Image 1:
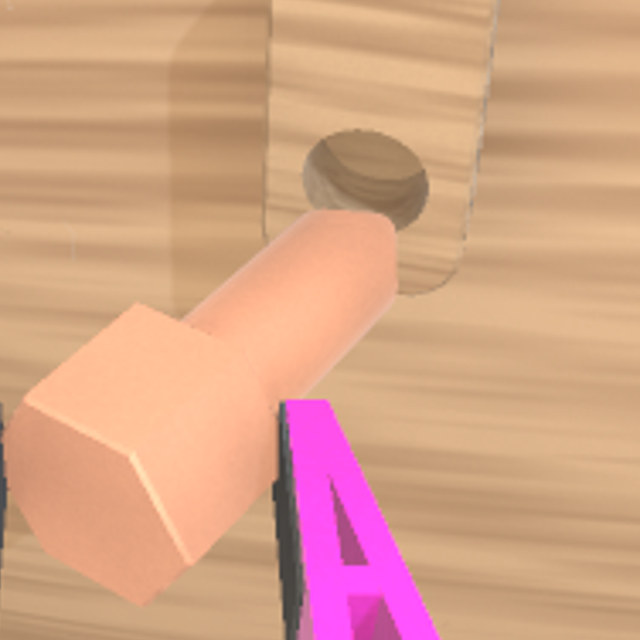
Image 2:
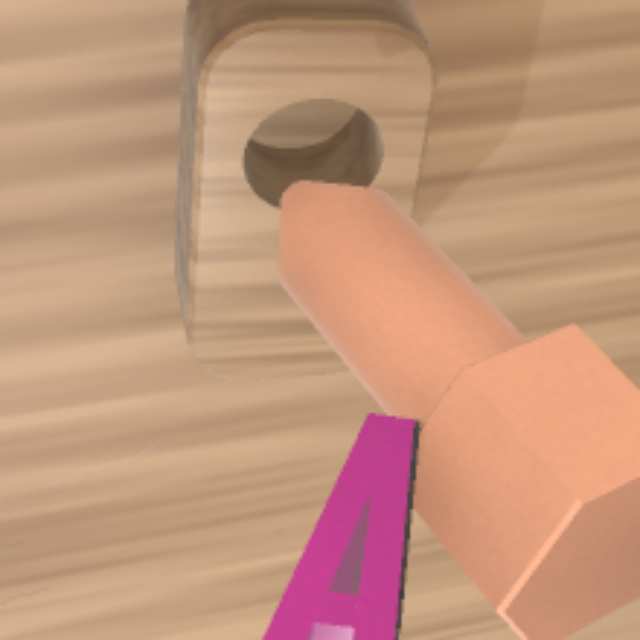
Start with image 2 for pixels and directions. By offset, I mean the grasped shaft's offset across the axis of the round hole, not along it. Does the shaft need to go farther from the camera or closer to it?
Farther from the camera, by 1.6 mm.
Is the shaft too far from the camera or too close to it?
Too close to the camera, by 1.6 mm.
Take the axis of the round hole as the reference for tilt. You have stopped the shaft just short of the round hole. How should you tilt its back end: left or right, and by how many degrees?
Left, 19°
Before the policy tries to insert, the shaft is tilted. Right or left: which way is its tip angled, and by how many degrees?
Left, 19 degrees
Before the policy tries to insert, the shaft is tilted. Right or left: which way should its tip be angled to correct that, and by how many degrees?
Right, 19 degrees
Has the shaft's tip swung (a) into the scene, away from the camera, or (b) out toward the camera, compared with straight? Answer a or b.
b
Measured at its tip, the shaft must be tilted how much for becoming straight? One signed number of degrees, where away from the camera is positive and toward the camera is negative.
+7°
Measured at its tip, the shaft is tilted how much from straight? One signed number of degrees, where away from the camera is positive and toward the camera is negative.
-7°
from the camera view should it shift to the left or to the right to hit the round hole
to the right
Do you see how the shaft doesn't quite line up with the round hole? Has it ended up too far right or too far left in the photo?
It's ended up too far left.
